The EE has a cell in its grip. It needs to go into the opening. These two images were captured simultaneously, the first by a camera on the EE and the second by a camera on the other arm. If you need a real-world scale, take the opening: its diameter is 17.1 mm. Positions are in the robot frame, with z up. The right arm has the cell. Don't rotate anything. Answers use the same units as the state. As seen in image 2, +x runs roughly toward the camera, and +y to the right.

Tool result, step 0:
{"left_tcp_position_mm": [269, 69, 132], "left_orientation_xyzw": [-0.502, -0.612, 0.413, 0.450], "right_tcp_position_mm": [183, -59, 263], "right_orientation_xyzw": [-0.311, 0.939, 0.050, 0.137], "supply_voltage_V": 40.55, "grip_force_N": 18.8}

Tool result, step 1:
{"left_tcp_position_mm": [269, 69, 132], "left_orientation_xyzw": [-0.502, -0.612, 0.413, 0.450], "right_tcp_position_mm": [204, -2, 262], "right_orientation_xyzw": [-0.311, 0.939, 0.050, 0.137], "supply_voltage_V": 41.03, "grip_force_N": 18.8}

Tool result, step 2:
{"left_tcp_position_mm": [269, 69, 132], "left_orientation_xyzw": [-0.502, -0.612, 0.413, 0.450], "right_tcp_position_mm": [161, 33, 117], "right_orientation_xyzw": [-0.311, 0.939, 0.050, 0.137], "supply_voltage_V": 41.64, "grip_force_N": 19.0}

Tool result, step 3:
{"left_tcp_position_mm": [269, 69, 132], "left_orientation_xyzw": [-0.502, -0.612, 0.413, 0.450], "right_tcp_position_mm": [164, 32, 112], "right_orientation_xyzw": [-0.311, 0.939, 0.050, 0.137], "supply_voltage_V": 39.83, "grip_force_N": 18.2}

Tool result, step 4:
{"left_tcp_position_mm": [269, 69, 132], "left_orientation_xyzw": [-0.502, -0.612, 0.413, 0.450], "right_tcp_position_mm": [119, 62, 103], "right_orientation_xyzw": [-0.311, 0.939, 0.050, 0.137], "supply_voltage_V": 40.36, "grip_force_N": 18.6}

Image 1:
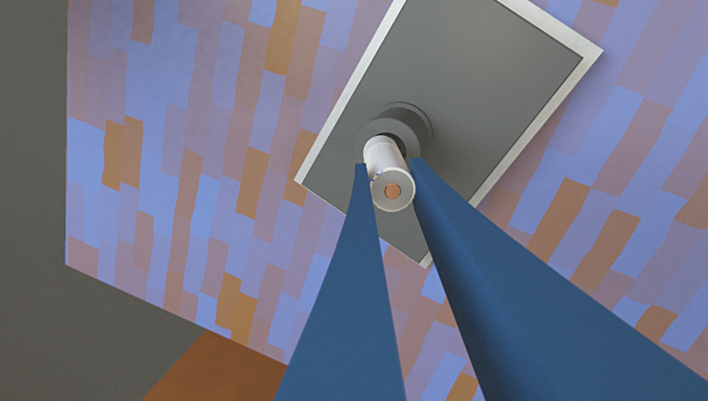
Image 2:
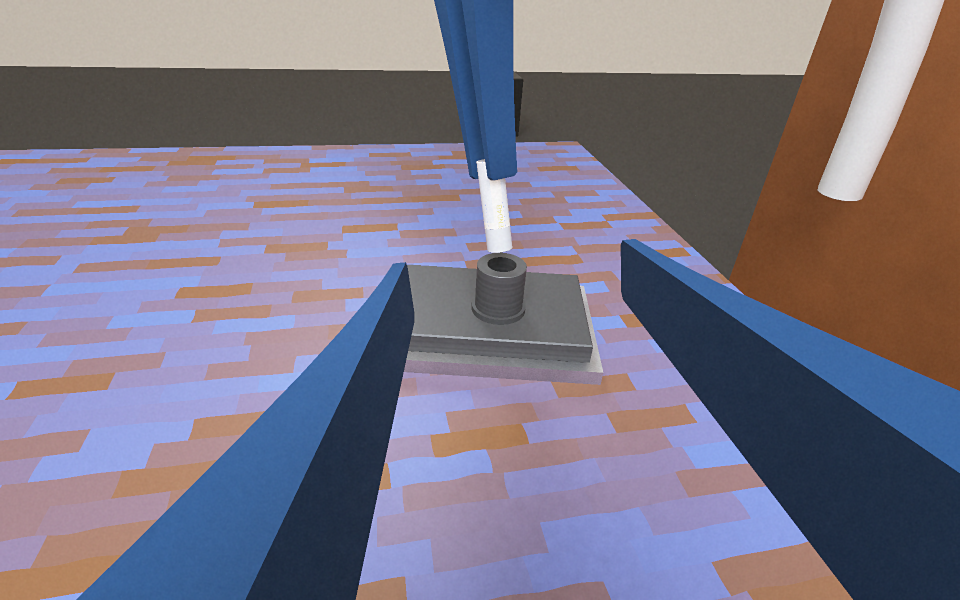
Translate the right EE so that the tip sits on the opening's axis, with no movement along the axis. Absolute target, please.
[117, 64, 103]
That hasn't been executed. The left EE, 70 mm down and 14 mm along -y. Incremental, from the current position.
[0, -14, -70]
